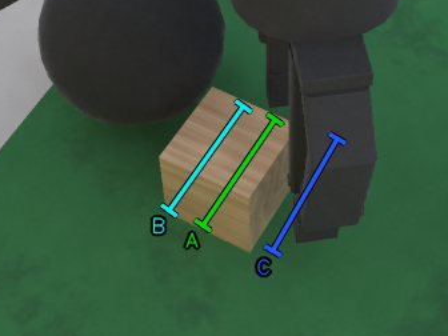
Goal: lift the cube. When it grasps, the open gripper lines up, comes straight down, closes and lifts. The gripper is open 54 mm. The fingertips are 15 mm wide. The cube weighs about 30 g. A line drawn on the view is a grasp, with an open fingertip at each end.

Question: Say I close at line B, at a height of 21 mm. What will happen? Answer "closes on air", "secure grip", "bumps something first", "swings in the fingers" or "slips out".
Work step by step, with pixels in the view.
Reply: Open fingertips: [169, 210] and [243, 106]
Way in: clear.
The fingers overlap it by 15 mm from their tips.
Width at the pads: 36 mm
Once gripped, the pads press on it head-on.
Weight: about 30 g
Center of mass: [230, 169], 9 mm horizontally from the middle of where it's gripped
The pads can hold that.
Answer: secure grip
